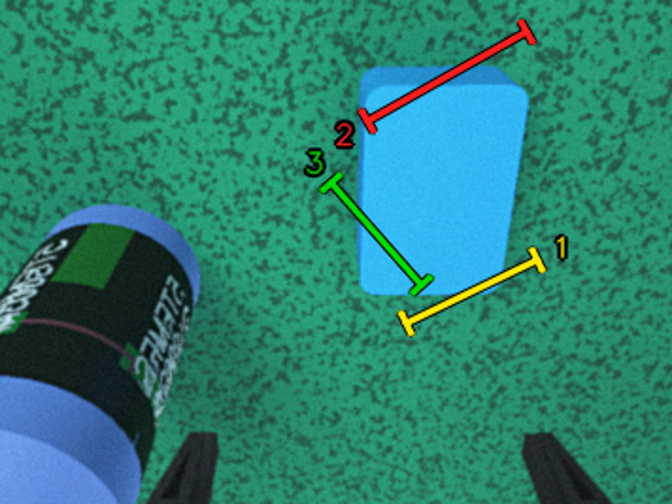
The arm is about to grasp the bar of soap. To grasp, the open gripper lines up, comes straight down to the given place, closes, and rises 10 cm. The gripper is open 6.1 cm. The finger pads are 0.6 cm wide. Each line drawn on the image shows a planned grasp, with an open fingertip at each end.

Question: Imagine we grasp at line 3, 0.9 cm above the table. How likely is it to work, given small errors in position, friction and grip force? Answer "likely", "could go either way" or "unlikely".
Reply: unlikely
